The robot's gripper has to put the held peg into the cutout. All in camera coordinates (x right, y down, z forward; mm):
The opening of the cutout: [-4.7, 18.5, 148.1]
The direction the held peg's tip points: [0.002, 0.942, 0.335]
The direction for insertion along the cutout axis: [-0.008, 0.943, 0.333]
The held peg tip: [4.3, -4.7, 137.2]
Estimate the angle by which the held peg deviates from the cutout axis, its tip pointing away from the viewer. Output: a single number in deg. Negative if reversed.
0
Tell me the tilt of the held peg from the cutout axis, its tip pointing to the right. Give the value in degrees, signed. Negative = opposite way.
1
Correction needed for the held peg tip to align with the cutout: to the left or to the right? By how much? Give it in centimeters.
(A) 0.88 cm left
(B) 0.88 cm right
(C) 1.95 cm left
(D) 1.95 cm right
A
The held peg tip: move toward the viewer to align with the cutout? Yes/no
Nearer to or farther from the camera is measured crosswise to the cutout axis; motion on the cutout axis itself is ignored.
no
